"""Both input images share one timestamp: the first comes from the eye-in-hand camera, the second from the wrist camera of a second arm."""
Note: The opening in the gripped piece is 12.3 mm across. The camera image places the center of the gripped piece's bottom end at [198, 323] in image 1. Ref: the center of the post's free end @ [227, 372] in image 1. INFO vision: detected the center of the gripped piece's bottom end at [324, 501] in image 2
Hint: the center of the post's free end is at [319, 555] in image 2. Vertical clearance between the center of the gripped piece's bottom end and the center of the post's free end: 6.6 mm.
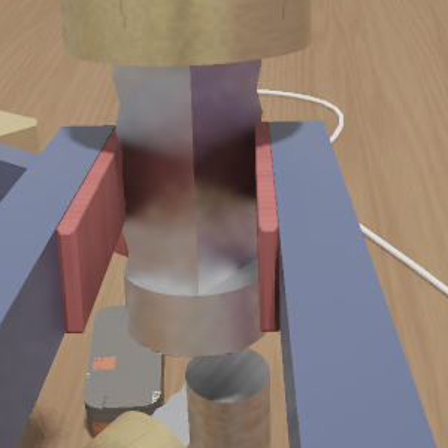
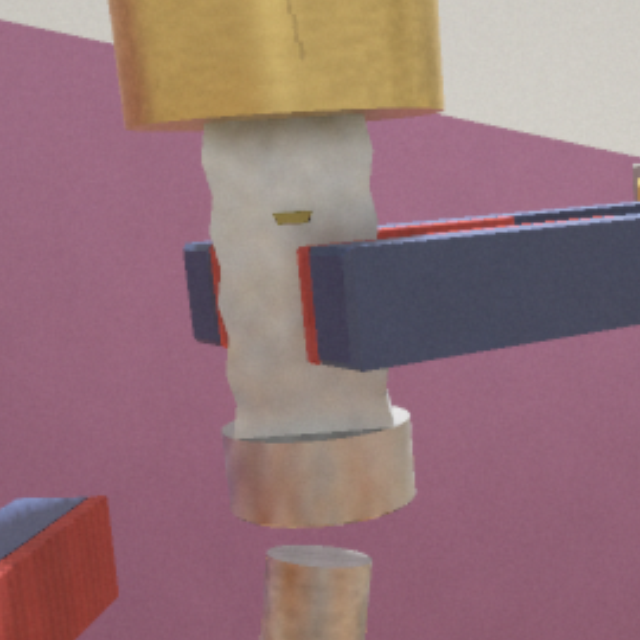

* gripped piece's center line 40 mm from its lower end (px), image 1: [187, 22]
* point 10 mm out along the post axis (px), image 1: [225, 312]
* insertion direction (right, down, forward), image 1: [0.05, 0.89, 0.45]
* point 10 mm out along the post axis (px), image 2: [327, 464]
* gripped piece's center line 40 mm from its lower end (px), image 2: [284, 92]
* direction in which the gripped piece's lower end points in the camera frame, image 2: [0.06, 0.96, 0.28]
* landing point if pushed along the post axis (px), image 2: [318, 564]
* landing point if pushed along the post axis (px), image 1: [201, 361]
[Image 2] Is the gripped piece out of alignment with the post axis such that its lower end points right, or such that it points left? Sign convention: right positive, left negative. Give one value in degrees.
10
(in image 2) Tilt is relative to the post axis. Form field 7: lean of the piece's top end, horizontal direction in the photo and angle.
Left, 10°
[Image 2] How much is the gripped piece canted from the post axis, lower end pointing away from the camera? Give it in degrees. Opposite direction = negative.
6
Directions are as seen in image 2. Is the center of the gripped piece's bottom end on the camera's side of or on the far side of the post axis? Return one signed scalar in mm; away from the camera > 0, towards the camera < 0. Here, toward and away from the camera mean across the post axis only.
-4.2
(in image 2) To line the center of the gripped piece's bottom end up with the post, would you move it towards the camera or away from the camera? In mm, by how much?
away, 4.2 mm
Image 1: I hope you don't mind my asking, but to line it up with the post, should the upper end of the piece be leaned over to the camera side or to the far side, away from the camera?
Camera side
